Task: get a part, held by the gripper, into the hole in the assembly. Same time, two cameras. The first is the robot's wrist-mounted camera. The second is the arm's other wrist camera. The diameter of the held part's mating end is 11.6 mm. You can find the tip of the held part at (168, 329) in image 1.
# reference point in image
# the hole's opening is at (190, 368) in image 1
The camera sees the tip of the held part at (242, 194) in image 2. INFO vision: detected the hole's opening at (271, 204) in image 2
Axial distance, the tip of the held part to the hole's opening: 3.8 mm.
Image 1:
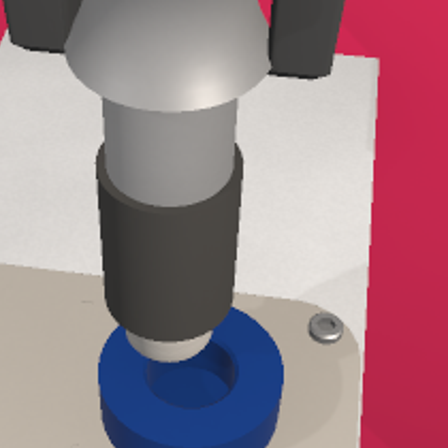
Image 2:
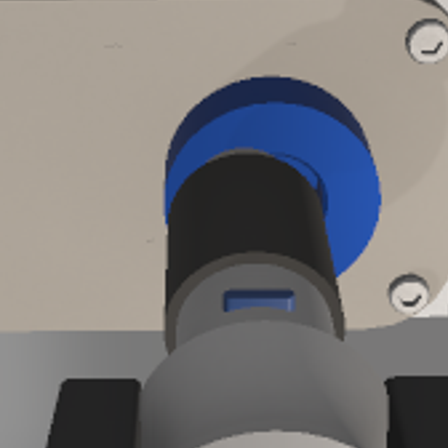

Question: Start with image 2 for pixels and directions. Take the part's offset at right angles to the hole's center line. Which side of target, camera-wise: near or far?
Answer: Near.
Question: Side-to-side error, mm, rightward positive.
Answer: -3.1 mm
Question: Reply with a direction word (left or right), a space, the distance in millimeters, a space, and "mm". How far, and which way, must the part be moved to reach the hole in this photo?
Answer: right 3.1 mm
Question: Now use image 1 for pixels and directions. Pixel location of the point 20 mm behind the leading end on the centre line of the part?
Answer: (169, 221)
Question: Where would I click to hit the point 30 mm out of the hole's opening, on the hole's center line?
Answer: (196, 206)
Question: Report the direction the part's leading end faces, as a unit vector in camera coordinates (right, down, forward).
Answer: [-0.01, 0.63, 0.78]
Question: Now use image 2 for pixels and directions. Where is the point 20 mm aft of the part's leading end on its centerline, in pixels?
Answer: (250, 282)
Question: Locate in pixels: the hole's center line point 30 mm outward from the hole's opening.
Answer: (289, 343)
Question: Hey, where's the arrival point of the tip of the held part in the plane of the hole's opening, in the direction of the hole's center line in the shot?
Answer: (241, 179)
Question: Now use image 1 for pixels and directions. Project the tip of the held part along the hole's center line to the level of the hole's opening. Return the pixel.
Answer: (168, 346)
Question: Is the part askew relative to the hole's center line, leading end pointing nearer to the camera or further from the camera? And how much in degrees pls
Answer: 0.0 deg
